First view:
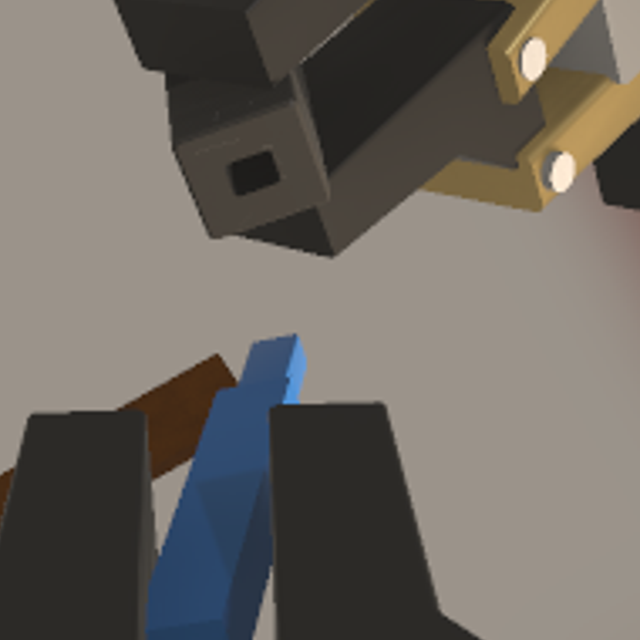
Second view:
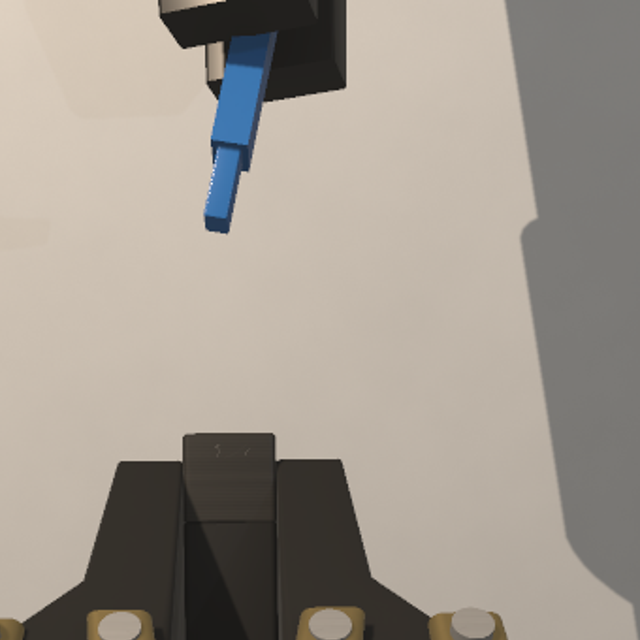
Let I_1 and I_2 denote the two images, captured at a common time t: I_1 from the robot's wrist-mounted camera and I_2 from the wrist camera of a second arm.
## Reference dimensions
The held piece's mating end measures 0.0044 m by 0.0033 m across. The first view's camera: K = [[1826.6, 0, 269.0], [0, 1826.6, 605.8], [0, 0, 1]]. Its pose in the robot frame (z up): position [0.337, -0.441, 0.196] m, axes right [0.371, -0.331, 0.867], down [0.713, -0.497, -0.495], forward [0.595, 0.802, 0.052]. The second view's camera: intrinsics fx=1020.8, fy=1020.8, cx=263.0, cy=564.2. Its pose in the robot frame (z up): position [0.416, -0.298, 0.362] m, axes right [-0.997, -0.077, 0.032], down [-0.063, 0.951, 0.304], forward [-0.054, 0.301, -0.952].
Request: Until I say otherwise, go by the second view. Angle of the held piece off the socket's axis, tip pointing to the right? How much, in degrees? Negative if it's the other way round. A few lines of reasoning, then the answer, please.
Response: Tip at (216, 224)
20 mm back along its center line: (243, 93)
If it were straight, that would be at (214, 76)
The difference has a component of 28.9 px to the right
At about 7.31 px/mm, that's 28.9 / 7.31 = 4.0 mm
Its rear end leans asin(4.0 / 20) = 12° that way, so its tip points to the left
Answer: -12
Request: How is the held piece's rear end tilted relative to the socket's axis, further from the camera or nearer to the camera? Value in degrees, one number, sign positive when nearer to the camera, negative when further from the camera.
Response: -10
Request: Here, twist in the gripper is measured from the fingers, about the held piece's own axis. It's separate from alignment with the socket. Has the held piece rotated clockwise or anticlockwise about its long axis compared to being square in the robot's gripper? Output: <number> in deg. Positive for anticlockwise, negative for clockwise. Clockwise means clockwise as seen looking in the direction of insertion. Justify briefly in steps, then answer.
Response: Across its tip, its midline runs from (204, 222) to (228, 226)
Square in the fingers, that would run from (204, 224) to (227, 225)
So it's rolled about 15° anticlockwise
Answer: 15
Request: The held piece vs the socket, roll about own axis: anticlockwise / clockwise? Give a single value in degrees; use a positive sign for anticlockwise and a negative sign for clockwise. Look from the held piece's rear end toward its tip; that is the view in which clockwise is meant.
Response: -2
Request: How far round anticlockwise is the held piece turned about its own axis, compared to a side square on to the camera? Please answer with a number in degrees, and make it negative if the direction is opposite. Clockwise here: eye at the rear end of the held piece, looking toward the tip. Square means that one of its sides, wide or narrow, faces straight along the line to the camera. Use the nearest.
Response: -9
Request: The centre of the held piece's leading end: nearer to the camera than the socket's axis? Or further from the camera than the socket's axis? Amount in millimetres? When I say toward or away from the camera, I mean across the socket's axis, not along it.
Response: Further, 0.6 mm
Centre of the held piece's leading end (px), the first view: (279, 353)
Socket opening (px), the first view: (252, 173)
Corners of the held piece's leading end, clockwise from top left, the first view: (251, 341), (298, 332), (308, 364), (261, 373)
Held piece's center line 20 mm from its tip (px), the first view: (244, 468)
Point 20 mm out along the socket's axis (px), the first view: (270, 282)
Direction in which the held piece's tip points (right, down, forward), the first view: [0.15, -0.57, 0.81]
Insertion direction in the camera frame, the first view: [-0.09, -0.67, 0.73]
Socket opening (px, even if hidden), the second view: (230, 438)
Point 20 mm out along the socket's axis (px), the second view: (228, 290)
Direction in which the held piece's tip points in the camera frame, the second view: [-0.18, 0.97, -0.17]
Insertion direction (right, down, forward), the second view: [0.01, 1.00, 0.01]
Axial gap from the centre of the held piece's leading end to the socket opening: 29.0 mm
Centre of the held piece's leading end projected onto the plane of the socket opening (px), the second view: (218, 439)
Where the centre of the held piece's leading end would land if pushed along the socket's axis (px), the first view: (252, 188)
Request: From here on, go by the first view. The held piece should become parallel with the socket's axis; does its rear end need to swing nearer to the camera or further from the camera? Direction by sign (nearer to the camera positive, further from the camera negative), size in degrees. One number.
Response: -9
